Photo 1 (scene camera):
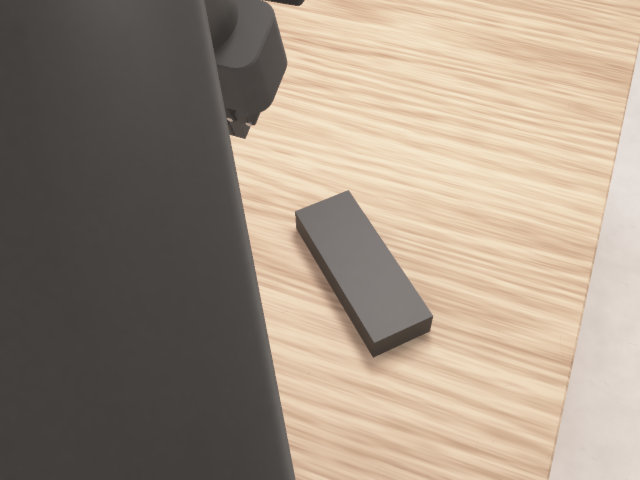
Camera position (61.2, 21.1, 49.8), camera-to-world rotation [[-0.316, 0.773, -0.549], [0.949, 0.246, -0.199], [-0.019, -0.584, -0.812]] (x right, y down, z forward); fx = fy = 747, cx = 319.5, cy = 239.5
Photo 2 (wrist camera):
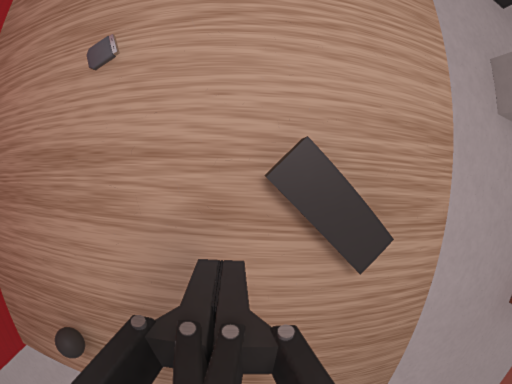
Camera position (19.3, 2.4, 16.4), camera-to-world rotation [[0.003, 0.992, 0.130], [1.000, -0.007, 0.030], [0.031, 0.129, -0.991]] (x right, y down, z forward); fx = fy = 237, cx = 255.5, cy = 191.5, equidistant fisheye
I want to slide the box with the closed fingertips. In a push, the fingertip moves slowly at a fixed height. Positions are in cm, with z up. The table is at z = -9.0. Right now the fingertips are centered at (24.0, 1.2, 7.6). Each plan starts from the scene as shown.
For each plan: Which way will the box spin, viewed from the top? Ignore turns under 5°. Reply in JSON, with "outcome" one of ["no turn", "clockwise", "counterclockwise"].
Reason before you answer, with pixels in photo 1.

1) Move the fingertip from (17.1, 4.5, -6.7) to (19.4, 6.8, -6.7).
Center of mass: (360, 269)
Path: (312, 186) to (326, 210)
The line of the push goes through the center of mass.
That leaves almost no lever to turn it.
Answer: {"outcome": "no turn"}

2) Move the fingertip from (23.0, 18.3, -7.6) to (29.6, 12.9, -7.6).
Center of mass: (360, 269)
Path: (435, 275) to (356, 319)
Looking along the push, its line passes 4.3 cm left of the center of mass.
Pushing on the left turns it clockwise.
Answer: {"outcome": "clockwise"}
